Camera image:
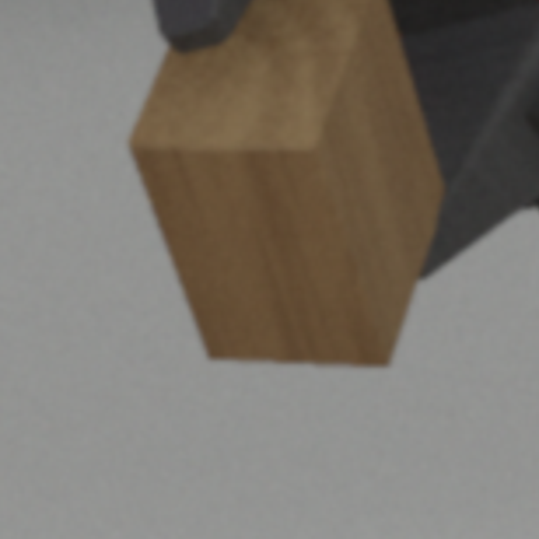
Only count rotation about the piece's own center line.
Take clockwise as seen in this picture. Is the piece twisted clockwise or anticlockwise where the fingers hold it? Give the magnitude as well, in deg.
clockwise, 18°
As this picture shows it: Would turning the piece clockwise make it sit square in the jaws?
no
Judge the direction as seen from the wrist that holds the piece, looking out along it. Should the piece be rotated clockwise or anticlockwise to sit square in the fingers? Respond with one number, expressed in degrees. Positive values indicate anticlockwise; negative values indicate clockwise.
-18
